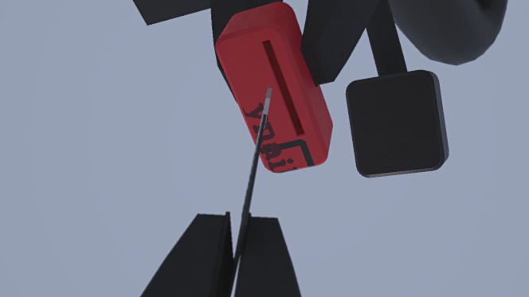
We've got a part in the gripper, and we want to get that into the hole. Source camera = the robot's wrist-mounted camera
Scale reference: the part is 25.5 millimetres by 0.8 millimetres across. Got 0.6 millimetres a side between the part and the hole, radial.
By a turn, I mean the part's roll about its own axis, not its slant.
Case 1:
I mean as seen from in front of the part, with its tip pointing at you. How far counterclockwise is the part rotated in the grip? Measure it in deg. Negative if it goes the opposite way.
11

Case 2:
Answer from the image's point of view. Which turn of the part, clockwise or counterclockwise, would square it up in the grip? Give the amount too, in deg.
11° counterclockwise

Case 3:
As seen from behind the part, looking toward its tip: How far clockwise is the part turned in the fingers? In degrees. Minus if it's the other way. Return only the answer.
11
